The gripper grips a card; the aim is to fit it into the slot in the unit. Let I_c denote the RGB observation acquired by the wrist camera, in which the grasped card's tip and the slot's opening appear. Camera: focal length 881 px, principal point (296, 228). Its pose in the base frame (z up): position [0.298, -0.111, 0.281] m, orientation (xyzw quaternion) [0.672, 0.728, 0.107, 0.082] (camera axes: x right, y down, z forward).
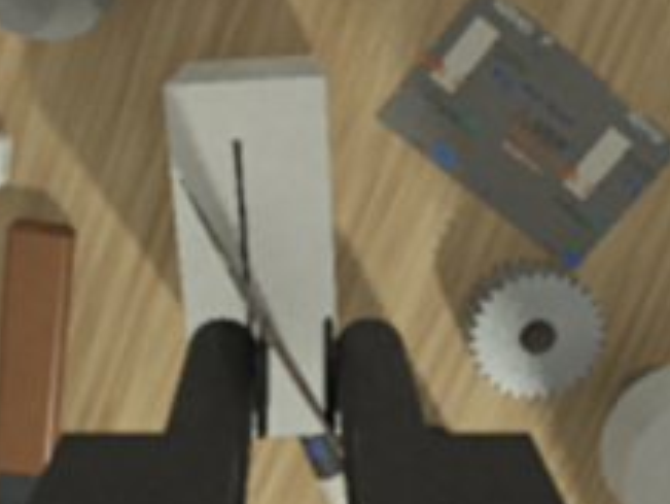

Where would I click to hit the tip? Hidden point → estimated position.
(234, 267)
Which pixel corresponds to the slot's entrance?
(243, 244)
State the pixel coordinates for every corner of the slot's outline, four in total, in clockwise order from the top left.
(232, 141), (239, 141), (254, 341), (247, 342)
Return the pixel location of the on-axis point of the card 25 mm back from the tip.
(253, 300)
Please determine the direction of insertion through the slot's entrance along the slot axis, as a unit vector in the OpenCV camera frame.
[-0.02, -0.27, 0.96]
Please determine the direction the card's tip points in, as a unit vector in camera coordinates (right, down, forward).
[-0.24, -0.26, 0.94]
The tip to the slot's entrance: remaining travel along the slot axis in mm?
Hard to tell at this size: roughly 0 to 23 mm. A closer look would help.
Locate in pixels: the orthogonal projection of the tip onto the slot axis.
(243, 248)
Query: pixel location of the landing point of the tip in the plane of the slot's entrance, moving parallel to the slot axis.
(235, 263)
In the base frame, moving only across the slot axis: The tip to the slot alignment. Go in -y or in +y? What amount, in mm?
1.8 mm +y
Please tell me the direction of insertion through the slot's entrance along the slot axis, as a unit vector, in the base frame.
[0.00, 0.00, -1.00]
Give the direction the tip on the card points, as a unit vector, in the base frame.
[0.01, -0.21, -0.98]
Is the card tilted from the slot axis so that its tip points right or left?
left
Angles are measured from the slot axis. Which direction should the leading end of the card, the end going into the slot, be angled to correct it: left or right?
right
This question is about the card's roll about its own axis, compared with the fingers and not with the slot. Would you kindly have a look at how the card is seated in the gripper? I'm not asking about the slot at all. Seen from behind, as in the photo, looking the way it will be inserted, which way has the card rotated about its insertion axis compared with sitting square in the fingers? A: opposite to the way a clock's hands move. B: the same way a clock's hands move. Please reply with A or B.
A
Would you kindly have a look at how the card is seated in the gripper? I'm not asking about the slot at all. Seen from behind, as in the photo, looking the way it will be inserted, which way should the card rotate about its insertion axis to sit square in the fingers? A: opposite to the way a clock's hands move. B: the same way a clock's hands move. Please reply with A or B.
B
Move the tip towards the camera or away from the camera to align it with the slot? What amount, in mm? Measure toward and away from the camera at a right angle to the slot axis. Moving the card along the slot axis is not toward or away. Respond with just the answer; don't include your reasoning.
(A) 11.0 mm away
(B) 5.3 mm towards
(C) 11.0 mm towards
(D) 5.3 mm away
B
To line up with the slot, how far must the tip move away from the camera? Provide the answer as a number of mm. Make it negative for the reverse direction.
-5.3
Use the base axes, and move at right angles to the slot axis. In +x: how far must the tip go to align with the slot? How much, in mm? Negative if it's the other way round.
-5.2
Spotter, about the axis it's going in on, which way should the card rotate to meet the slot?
Clockwise
